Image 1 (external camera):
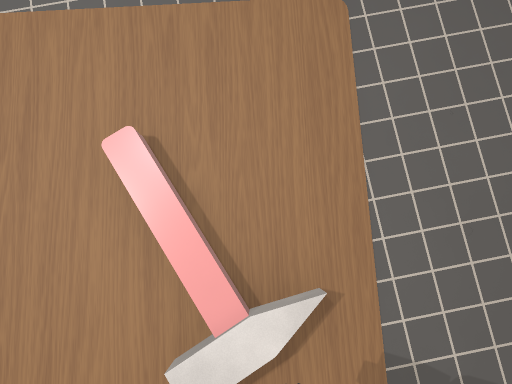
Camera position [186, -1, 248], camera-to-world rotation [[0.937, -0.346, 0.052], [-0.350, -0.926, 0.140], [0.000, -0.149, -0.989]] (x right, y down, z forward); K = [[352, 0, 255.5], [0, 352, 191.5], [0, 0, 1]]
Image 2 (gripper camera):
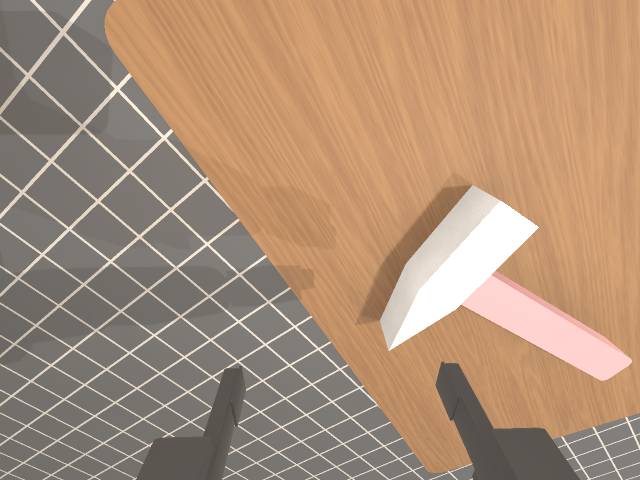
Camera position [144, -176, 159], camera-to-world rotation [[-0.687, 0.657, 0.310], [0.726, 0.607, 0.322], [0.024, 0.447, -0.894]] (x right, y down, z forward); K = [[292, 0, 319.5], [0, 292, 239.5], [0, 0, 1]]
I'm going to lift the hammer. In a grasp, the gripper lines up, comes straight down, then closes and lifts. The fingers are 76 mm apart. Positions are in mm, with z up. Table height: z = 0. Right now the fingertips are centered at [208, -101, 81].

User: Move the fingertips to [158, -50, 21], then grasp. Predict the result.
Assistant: It's held firmly, and lifts cleanly.

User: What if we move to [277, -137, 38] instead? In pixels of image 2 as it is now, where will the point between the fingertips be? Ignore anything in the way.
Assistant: [200, 343]

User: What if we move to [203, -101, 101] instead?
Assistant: [358, 422]

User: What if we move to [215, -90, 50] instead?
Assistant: [342, 340]

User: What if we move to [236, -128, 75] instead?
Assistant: [245, 368]

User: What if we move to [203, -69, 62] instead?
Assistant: [391, 366]

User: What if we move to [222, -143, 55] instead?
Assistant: [246, 299]

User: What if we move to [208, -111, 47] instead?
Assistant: [321, 306]

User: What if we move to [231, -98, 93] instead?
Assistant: [307, 439]
